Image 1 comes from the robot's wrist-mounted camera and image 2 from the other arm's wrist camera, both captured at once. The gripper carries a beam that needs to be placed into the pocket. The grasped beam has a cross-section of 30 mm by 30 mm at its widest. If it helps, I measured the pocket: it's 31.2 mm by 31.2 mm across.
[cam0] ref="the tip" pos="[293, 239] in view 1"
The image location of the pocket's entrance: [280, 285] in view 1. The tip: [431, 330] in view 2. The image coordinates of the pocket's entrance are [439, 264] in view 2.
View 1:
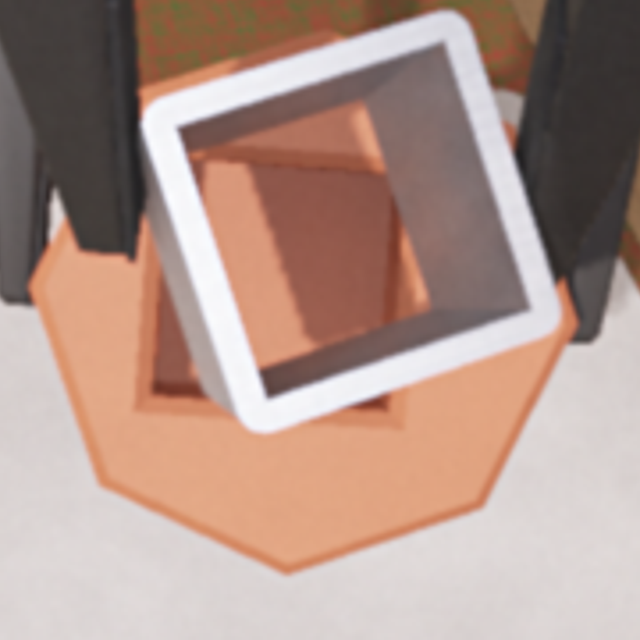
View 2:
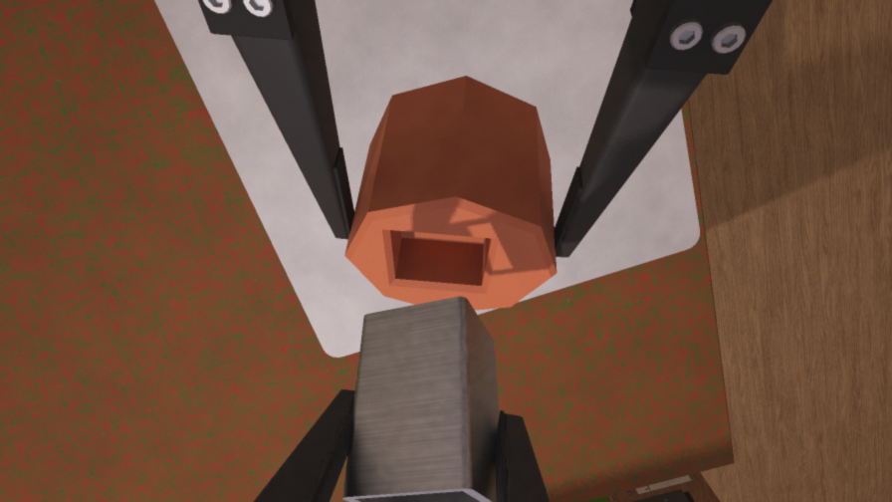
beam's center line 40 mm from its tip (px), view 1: [347, 222]
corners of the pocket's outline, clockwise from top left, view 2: [388, 233], [491, 242], [481, 290], [394, 283]
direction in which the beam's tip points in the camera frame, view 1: [-0.16, 0.01, 0.99]
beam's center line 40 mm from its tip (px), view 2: [428, 481]
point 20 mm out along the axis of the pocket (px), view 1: [286, 295]
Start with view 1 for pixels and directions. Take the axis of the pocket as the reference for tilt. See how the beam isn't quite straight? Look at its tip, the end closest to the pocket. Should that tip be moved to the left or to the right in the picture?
Right
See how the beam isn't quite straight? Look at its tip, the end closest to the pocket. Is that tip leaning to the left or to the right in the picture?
Left
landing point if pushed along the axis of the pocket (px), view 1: [283, 233]
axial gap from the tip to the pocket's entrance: 26.3 mm
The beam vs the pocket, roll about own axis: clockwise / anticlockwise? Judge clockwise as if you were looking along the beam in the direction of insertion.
anticlockwise
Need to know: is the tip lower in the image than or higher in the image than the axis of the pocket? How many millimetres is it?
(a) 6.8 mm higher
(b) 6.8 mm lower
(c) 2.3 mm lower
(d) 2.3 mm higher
a
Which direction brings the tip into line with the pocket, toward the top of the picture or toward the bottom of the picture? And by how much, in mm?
down, 6.8 mm
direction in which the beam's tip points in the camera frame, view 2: [0.00, -0.80, 0.60]
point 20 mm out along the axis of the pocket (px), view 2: [433, 320]
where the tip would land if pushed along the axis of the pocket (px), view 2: [439, 253]
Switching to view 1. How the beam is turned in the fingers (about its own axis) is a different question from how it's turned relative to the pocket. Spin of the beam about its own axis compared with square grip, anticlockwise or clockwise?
anticlockwise
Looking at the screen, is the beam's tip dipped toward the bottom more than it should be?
Yes
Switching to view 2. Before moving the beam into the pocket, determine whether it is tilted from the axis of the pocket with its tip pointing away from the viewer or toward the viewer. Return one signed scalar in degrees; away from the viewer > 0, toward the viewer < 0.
4
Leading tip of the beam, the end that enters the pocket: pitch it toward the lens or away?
Toward the lens
